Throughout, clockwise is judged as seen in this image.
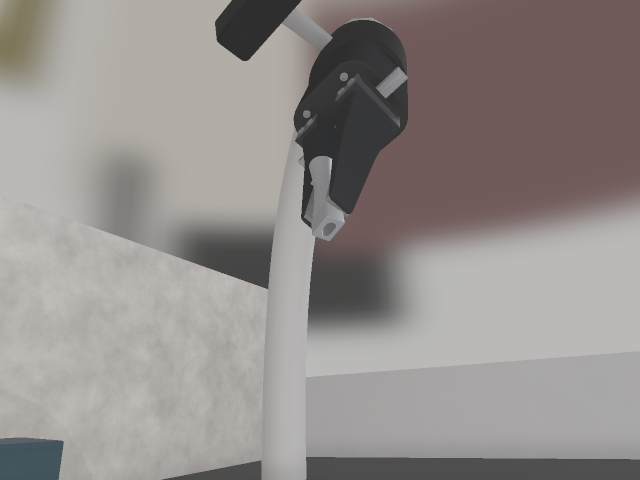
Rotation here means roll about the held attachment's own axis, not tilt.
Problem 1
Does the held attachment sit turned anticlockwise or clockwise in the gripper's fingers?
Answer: Anticlockwise
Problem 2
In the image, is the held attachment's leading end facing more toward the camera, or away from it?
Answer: Toward
